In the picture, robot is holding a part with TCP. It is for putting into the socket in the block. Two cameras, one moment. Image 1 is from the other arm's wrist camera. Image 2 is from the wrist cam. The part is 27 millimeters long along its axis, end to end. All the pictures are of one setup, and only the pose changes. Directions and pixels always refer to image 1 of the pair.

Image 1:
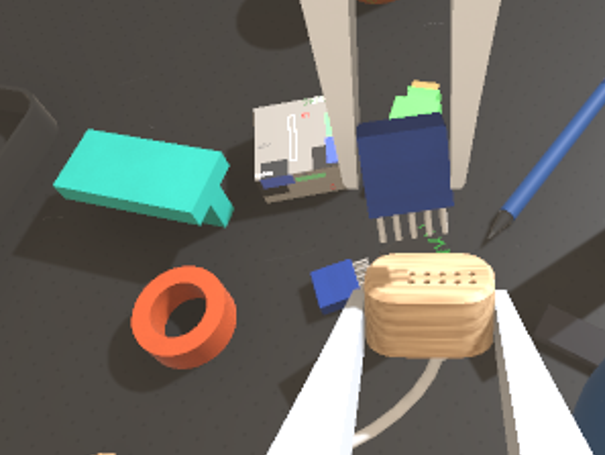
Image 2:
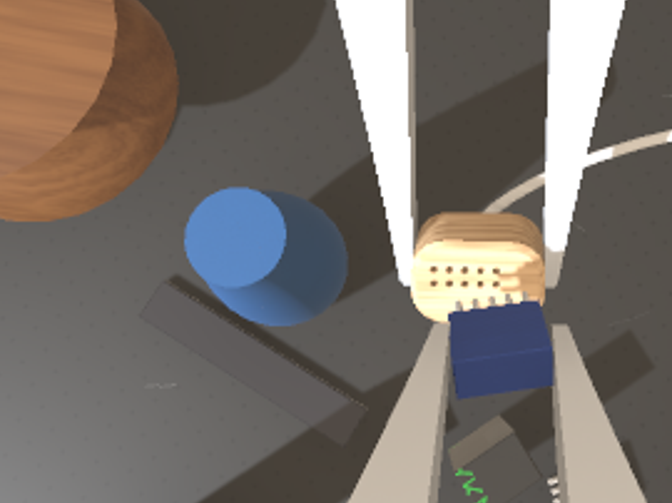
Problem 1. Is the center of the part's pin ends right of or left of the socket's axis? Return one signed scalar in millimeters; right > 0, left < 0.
-6.3
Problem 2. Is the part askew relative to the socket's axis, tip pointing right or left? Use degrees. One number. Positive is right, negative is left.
5.6
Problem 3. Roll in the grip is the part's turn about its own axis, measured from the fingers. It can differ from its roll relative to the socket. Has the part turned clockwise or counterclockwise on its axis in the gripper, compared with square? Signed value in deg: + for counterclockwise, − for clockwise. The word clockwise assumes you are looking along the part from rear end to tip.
7.5
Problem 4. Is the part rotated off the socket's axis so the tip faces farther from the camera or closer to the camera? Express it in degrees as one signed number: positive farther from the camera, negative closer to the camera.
4.4
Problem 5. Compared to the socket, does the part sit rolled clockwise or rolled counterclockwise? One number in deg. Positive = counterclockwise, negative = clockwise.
7.2
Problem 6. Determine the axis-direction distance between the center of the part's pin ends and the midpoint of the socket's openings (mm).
11.8 mm

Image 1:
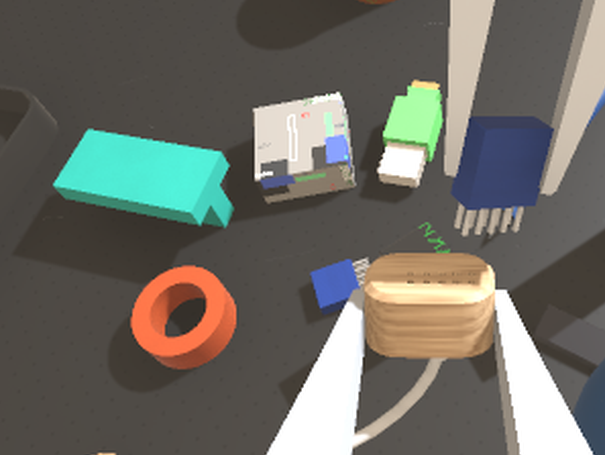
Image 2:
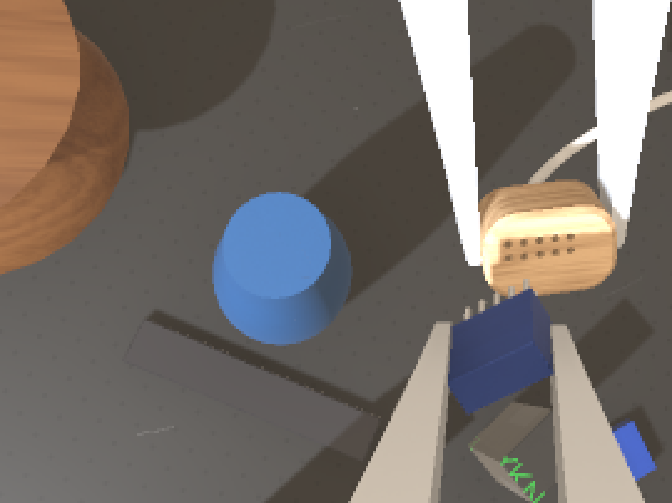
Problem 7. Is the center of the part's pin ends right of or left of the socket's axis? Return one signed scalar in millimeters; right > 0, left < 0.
10.2
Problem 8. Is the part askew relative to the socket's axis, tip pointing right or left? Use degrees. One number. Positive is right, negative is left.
-10.5
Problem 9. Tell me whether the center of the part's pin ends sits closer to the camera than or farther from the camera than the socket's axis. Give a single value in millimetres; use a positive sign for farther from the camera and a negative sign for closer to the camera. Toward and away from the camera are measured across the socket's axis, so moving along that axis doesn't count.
7.3
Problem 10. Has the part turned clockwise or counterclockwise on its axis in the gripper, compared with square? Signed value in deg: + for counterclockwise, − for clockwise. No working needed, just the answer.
30.8
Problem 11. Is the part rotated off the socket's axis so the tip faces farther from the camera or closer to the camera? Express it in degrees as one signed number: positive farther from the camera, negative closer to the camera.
-0.9
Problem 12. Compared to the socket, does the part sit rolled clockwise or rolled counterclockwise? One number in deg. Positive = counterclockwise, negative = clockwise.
27.2
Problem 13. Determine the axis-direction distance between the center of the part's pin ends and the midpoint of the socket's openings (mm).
9.2 mm
